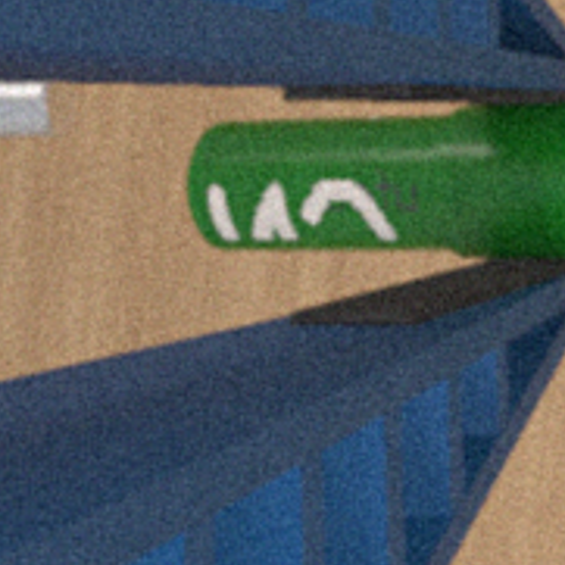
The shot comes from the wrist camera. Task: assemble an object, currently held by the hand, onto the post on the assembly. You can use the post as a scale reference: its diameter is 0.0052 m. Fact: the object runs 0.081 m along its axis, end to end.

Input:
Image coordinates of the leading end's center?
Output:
[225, 186]

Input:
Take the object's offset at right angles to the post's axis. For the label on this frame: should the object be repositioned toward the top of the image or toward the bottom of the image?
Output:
Top

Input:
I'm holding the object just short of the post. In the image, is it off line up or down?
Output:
down

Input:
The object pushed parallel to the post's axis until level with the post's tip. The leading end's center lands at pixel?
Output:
[63, 188]

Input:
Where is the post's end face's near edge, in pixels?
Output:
[43, 104]

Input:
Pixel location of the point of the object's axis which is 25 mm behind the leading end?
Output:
[509, 181]

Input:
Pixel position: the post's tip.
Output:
[61, 104]

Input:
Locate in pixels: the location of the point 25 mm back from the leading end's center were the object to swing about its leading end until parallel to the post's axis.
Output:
[532, 180]

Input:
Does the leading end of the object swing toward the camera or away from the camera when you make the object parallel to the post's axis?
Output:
toward
